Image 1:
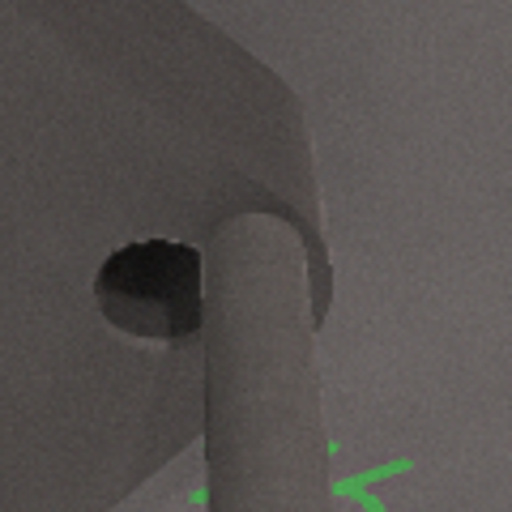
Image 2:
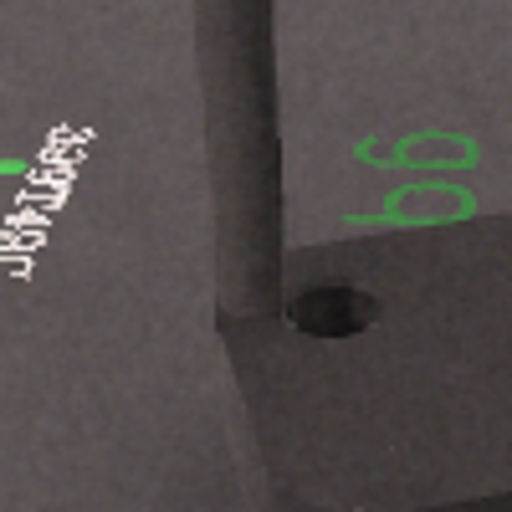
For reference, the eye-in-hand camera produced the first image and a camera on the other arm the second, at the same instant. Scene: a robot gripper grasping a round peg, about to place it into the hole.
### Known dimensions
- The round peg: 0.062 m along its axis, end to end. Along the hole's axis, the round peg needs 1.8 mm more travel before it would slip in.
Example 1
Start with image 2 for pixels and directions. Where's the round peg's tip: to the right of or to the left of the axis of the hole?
Left

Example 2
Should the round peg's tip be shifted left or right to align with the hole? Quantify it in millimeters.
10.1 mm right

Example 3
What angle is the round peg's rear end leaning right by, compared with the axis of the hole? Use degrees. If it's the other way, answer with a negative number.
0

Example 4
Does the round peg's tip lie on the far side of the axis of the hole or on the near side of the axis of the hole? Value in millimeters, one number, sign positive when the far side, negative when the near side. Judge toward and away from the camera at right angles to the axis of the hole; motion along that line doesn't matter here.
0.5
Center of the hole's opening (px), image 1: [158, 296]
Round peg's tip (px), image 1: [252, 256]
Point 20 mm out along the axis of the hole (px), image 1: [156, 457]
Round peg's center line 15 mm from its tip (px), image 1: [261, 375]
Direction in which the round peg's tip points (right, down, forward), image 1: [0.00, -0.71, 0.70]
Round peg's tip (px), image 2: [253, 297]
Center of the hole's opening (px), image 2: [333, 306]
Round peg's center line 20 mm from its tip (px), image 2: [243, 158]
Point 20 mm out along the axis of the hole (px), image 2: [329, 169]
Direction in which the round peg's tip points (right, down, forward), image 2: [0.06, 0.77, 0.64]
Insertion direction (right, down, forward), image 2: [0.06, 0.77, 0.64]
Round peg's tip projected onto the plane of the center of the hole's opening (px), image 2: [253, 308]
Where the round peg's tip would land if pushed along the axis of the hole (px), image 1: [251, 243]
